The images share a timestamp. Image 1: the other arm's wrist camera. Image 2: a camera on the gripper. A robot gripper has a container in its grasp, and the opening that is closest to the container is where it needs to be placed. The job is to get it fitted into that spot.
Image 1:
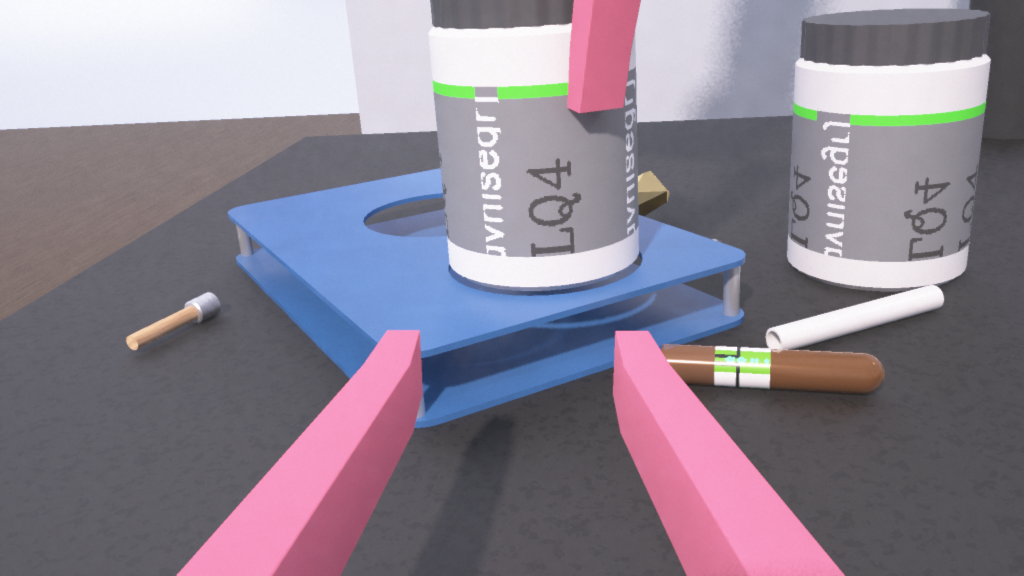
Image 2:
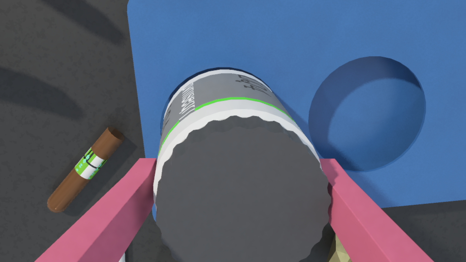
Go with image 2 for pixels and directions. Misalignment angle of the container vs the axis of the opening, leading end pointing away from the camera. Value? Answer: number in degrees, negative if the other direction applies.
0
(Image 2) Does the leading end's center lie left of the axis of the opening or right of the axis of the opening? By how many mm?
right, 0.6 mm
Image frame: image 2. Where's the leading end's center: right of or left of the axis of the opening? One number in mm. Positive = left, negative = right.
-0.6
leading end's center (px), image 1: (543, 259)
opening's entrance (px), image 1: (544, 260)
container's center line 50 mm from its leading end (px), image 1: (535, 98)
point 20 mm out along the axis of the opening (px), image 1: (541, 198)
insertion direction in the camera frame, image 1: [0.07, 0.93, 0.35]
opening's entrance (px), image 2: (222, 128)
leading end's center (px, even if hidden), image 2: (224, 128)
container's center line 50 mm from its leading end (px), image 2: (233, 168)
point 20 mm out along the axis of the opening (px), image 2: (226, 142)
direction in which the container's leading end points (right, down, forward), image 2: [-0.10, -0.32, 0.94]
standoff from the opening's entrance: 0.2 mm
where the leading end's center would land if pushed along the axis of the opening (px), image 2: (223, 128)
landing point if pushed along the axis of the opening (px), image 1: (543, 260)
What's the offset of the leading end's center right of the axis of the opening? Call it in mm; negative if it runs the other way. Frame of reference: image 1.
-0.3
